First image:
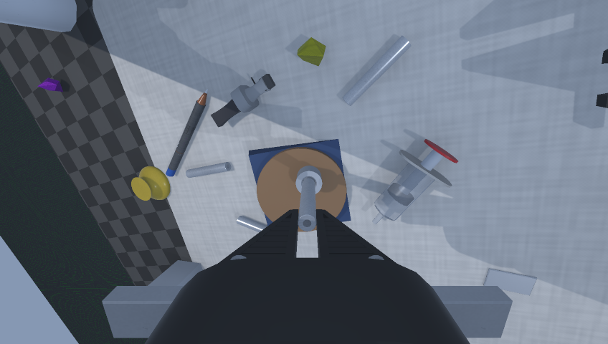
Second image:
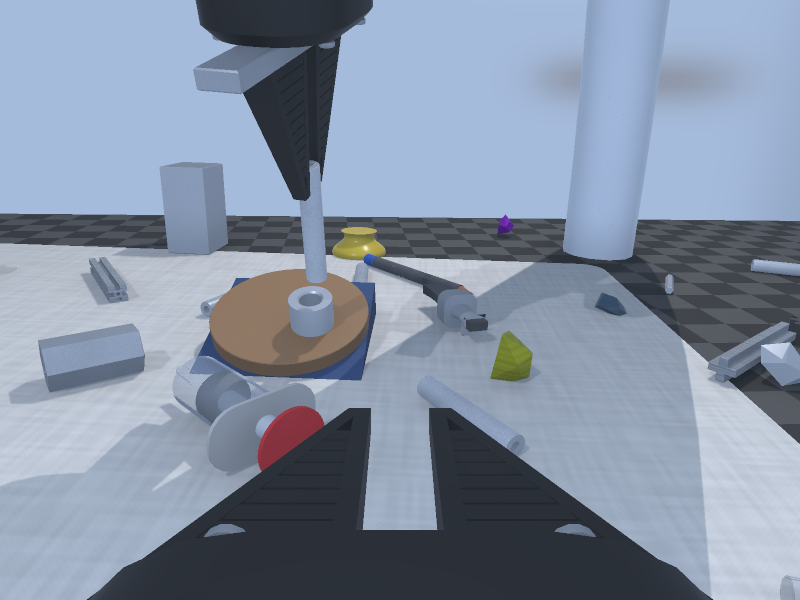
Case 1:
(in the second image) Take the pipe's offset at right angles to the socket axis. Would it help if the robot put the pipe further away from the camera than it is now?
Yes

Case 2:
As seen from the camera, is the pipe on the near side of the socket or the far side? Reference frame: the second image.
near

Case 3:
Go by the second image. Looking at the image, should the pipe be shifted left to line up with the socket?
Yes

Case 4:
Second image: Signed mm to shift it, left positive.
3.8 mm

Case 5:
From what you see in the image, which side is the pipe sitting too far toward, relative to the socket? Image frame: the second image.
The right
